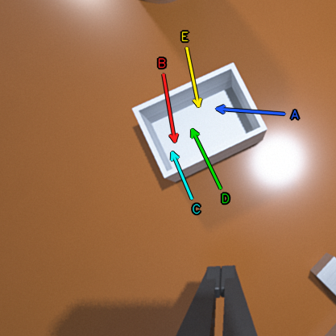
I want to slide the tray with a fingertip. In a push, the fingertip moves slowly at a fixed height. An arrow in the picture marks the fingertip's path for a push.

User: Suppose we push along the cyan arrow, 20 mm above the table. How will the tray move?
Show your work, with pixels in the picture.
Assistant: The push goes from (191, 198) to (172, 152).
In the picture, it goes mostly up.
The center of mass is at (203, 127).
The push's line passes left of the center of mass.
Pushing up, left of the center of mass, turns it clockwise.
Answer: It slides, and turns clockwise by about 20° (seen from above).
